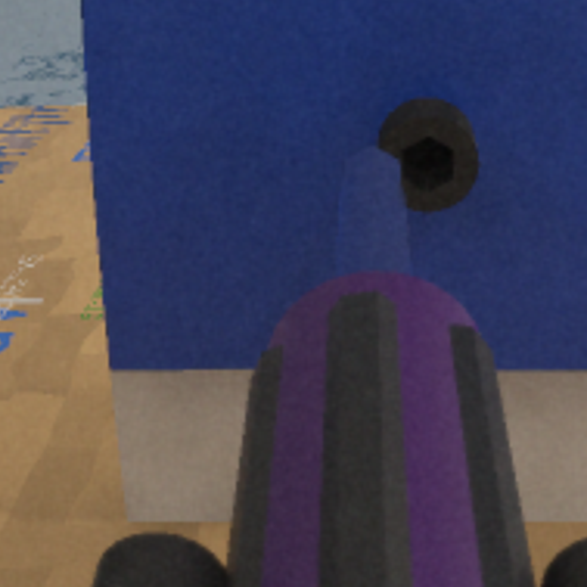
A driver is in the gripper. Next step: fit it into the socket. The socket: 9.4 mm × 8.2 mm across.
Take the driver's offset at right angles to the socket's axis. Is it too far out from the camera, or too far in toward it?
Too far in toward the camera, 6 mm.

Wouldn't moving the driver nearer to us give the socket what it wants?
No

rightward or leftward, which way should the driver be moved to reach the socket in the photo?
rightward

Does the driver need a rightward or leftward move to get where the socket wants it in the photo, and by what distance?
Rightward, 8 mm

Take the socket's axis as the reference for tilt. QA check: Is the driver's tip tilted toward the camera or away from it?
The tip is tilted 2.3° toward the camera.

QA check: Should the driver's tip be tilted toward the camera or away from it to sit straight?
The tip should be tilted 2.3° away from the camera.
